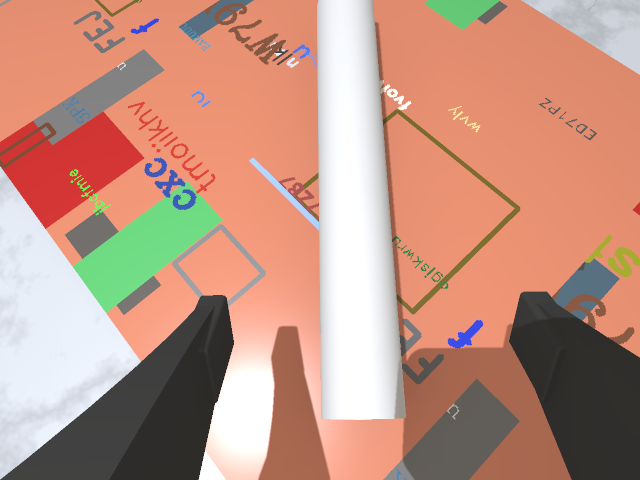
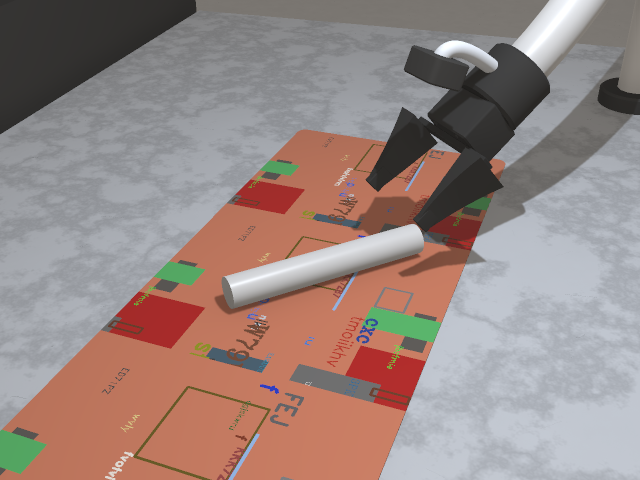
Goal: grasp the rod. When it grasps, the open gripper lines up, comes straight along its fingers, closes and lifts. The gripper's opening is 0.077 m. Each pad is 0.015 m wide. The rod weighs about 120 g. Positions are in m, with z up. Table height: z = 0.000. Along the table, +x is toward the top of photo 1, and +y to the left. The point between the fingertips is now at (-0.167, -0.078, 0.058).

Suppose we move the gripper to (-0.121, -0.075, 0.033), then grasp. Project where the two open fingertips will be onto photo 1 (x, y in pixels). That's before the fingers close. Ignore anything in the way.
(248, 209) and (456, 205)

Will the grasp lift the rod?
No.

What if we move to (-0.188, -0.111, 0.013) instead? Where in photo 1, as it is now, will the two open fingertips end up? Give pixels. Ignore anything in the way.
(348, 404) and (570, 403)

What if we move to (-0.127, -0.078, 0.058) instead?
(240, 192) and (491, 187)
